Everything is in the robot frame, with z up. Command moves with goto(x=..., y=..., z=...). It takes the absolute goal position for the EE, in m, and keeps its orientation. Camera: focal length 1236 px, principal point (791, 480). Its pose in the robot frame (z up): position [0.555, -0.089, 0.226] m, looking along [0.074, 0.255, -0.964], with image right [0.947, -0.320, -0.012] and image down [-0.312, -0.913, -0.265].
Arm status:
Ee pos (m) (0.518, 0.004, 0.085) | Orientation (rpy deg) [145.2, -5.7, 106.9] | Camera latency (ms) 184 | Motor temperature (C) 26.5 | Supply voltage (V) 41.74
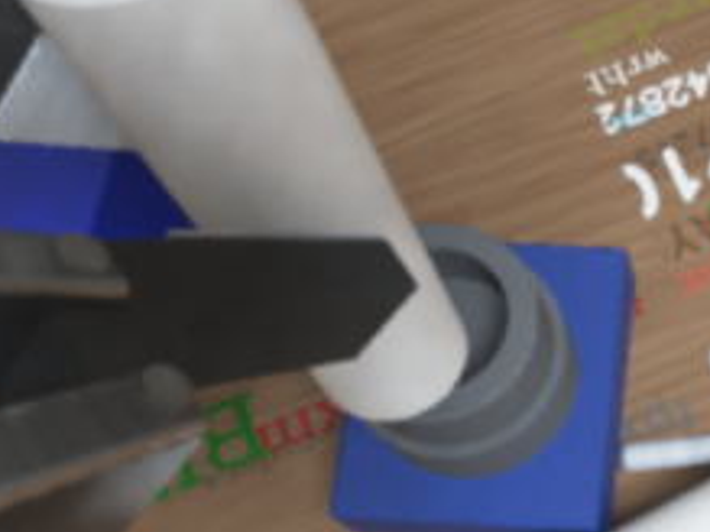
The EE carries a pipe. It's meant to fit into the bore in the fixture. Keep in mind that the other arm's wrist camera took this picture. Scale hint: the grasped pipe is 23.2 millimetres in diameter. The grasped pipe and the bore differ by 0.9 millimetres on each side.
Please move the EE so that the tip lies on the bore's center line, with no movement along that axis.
goto(x=0.525, y=0.009, z=0.085)
